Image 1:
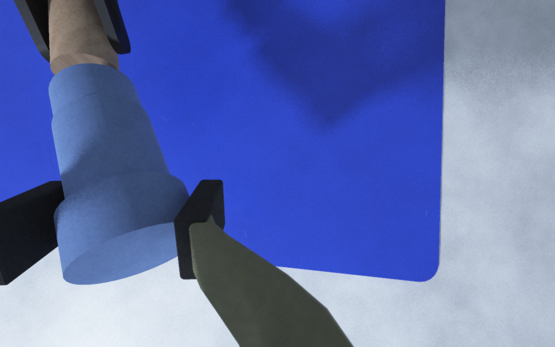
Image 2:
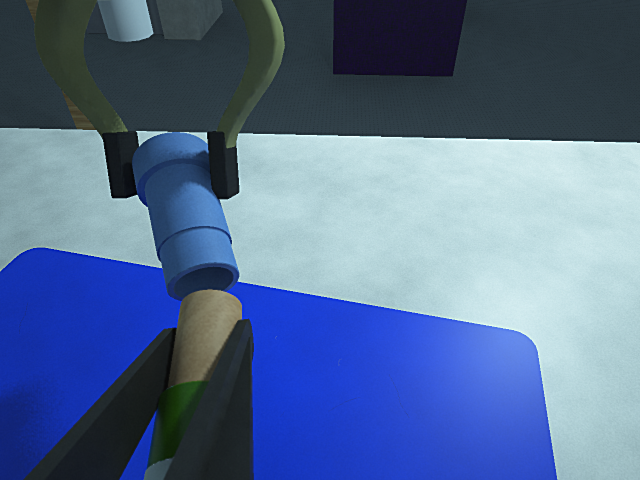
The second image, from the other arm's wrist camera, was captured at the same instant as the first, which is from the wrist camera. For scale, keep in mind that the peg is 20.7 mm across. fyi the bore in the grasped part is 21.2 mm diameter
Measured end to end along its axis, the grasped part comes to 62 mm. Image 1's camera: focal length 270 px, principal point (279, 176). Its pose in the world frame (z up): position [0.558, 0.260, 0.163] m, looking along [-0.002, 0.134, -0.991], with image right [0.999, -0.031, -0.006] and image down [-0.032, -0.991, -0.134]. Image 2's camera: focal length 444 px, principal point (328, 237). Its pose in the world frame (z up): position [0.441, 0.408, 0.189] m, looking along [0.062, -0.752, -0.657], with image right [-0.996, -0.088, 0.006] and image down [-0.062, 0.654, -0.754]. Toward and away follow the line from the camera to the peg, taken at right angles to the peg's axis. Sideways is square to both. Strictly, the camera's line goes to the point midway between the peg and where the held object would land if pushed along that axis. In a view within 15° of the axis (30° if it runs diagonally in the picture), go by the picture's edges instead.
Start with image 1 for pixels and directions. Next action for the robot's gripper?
Tilt the grasped part's tail end 6.7° left and 17.1° farther from the camera, pivoting on its leading end. Move the grasped part 2.1 mm left and 2.6 mm farther from the camera. Then push it straight on.

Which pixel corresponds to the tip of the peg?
(87, 72)

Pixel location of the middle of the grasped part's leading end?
(95, 94)

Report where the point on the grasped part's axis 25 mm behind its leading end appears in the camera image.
(111, 148)

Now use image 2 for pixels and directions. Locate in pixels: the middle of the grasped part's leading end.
(204, 283)

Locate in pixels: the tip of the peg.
(211, 307)

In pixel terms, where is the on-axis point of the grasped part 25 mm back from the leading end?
(190, 229)

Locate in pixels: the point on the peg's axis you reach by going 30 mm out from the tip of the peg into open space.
(217, 244)

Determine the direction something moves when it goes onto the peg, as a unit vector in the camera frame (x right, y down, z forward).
[0.10, 0.72, -0.69]

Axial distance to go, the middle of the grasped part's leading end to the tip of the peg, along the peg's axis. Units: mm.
10.2 mm

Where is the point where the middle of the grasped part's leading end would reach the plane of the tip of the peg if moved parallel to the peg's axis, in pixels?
(201, 307)

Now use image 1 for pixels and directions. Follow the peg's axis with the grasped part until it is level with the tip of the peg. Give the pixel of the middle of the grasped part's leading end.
(94, 69)

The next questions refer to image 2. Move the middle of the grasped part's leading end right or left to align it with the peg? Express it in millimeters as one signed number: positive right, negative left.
3.3

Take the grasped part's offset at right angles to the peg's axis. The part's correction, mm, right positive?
3.3 mm
